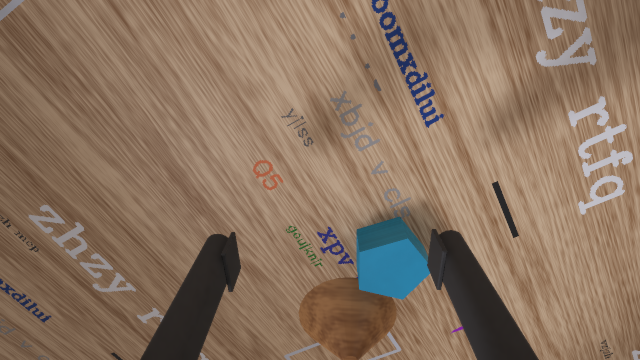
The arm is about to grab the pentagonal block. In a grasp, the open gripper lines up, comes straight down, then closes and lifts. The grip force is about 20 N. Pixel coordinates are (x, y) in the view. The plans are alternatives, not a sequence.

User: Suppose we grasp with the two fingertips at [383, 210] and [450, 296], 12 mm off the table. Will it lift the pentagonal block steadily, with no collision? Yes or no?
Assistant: Yes

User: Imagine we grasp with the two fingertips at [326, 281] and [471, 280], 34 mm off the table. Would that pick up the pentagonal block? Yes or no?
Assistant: No

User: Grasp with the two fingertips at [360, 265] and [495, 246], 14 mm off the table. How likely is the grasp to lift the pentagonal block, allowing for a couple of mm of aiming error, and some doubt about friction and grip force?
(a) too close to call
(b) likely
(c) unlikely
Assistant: c

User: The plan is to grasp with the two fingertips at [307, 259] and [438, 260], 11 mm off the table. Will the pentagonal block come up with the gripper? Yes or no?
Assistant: Yes

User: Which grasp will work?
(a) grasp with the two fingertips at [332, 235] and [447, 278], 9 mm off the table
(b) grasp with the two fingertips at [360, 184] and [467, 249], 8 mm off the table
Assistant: (a)
